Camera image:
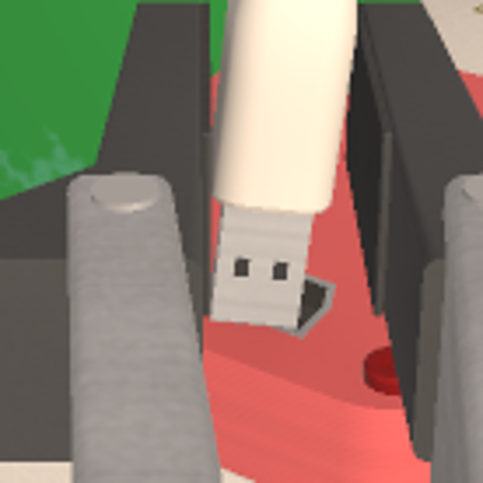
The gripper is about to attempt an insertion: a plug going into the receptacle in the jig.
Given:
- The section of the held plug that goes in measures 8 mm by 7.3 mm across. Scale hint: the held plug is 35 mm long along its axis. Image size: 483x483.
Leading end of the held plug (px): (251, 308)
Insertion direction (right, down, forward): [0.02, 0.87, 0.49]
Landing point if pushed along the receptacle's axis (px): (251, 327)
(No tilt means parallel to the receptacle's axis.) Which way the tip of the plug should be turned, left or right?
It should be turned to the right.
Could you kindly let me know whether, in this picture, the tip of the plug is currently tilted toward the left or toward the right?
The tip is tilted toward the left.
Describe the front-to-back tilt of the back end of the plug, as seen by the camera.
Leaning away from the camera
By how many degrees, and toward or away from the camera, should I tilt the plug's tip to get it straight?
11 degrees, away from the camera.
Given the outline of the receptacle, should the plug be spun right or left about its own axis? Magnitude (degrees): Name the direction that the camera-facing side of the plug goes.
33 deg left
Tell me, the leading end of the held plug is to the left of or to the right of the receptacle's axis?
Left
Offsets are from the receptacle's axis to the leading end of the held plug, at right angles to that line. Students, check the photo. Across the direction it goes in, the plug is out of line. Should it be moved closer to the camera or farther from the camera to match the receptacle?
Farther
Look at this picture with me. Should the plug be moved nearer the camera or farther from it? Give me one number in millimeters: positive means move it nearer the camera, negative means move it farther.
-4.9 mm
